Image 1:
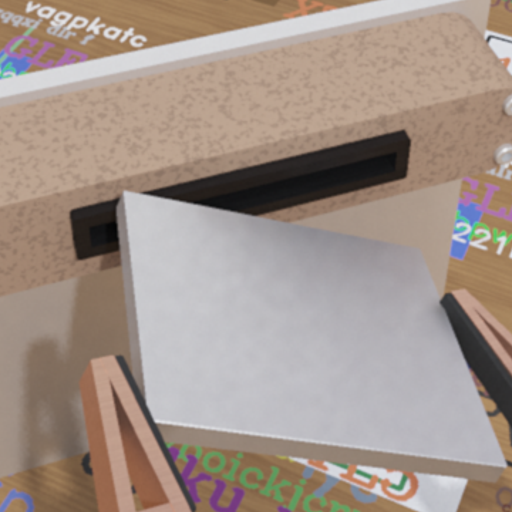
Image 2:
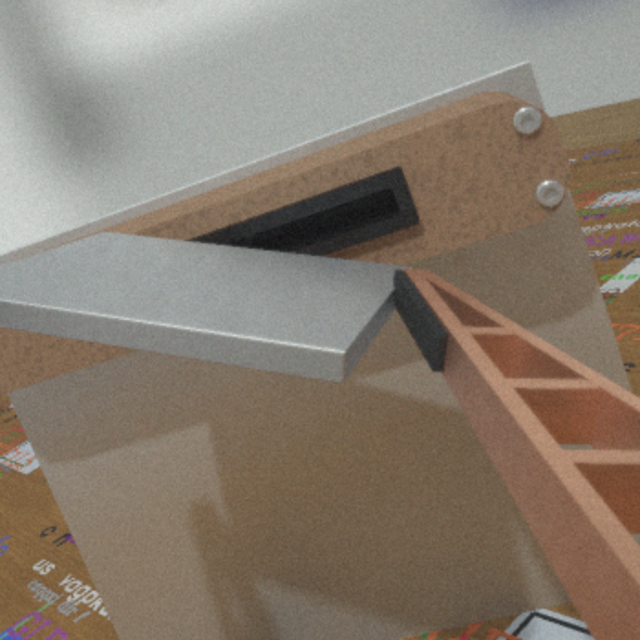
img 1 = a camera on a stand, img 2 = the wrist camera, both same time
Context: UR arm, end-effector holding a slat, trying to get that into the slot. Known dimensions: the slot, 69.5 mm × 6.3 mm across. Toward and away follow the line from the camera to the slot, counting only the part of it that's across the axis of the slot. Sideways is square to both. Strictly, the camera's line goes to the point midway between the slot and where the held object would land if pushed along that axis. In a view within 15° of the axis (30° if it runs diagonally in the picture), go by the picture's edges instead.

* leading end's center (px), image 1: (274, 228)
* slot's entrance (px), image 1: (248, 198)
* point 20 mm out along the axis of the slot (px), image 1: (279, 266)
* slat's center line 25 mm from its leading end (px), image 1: (296, 314)
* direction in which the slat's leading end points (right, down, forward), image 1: [-0.18, -0.52, 0.83]
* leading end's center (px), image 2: (247, 258)
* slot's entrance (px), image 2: (245, 252)
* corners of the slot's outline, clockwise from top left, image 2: (101, 286), (391, 187), (401, 214), (112, 311)
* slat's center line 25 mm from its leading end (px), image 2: (202, 284)
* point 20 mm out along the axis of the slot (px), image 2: (231, 277)
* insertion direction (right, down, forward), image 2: [0.17, -0.25, 0.95]
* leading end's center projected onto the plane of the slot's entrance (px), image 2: (253, 246)
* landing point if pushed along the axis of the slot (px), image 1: (258, 194)

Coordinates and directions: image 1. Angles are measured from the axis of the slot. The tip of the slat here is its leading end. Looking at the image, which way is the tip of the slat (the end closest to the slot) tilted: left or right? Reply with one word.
right

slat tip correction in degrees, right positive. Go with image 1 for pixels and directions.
-7

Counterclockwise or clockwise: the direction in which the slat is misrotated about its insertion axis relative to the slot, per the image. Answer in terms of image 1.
clockwise

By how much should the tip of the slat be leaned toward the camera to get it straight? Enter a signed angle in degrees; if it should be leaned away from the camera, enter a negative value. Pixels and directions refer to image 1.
10°

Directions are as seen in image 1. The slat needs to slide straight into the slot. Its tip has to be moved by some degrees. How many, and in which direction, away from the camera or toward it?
10 degrees, toward the camera.
